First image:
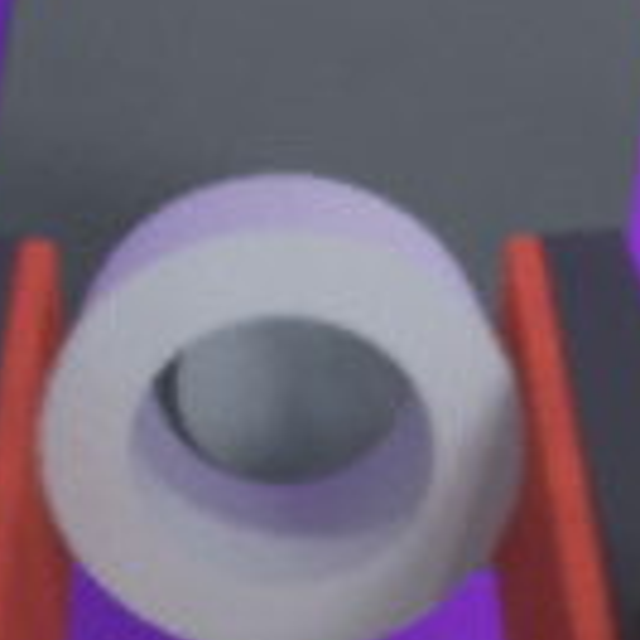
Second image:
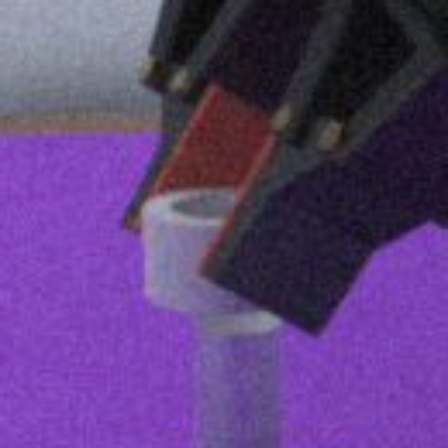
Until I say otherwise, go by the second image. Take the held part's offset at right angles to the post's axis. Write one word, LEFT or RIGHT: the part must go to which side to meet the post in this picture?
RIGHT
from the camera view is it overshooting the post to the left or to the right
to the left
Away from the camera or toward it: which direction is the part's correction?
Away from the camera.
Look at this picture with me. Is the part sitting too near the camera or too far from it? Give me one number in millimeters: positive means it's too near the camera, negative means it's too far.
+1.8 mm
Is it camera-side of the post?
Yes.
